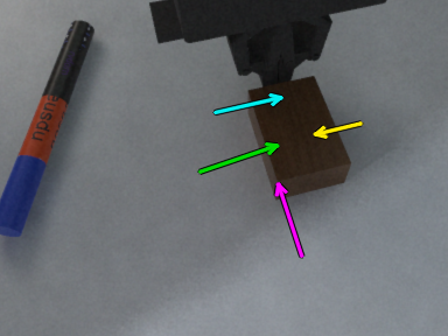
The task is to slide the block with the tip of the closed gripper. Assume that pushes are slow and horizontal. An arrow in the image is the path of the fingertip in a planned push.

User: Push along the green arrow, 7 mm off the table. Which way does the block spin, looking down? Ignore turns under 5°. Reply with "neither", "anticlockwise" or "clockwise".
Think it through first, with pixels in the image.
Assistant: The push goes from (200, 171) to (276, 145).
In the image, it goes mostly right.
The center of mass is at (295, 135). Projected to the push's height, it's at (294, 140).
The push's line passes through the center of mass.
Pushing right, through the center of mass, slides it with almost no turn.
Answer: neither
